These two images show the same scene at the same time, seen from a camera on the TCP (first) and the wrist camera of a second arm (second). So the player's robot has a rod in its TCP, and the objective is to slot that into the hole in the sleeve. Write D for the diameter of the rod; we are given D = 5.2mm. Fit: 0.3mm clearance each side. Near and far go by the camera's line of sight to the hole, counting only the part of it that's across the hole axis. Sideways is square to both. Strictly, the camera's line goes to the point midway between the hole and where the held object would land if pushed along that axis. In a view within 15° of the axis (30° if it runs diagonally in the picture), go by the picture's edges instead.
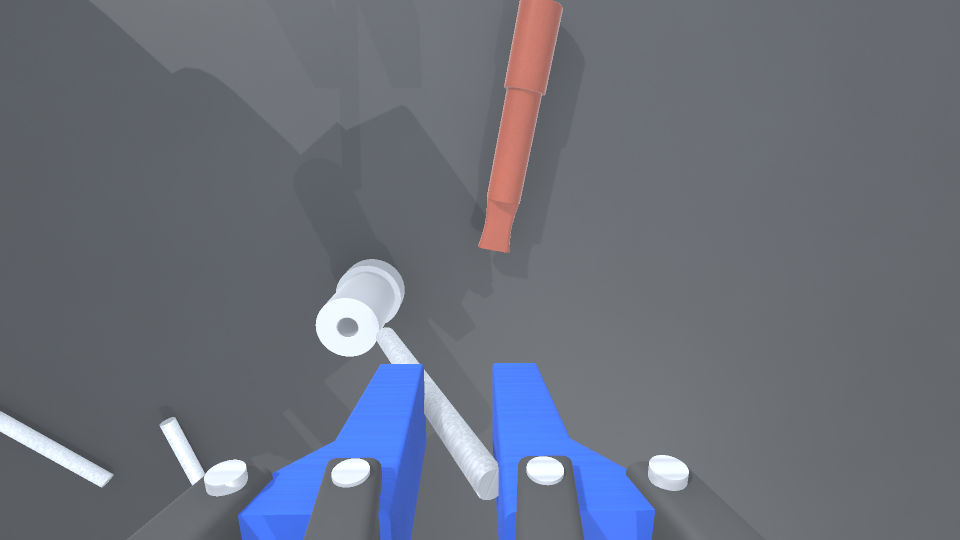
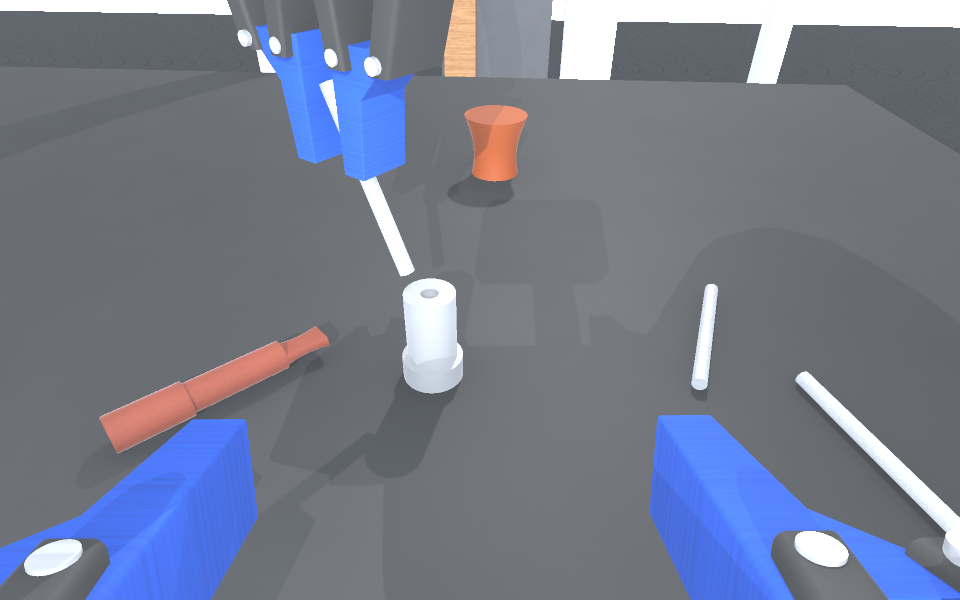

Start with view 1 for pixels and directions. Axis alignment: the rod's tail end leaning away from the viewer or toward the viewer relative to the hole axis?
toward
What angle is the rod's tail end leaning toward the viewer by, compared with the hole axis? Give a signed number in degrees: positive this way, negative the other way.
14
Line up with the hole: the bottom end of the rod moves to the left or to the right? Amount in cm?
left, 1.02 cm
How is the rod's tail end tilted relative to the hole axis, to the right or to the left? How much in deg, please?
right, 21°
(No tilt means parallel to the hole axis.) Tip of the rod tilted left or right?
Left
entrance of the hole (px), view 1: [347, 327]
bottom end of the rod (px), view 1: [385, 336]
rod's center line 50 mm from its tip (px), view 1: [457, 435]
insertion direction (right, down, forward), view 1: [-0.01, -0.27, 0.96]
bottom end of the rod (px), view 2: [407, 272]
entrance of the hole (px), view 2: [429, 293]
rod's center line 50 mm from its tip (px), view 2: [345, 126]
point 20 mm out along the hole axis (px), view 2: [426, 239]
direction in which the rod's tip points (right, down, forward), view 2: [0.34, 0.88, 0.33]
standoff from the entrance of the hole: 0.28 cm
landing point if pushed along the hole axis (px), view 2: [408, 279]
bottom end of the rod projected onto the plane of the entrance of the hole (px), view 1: [387, 332]
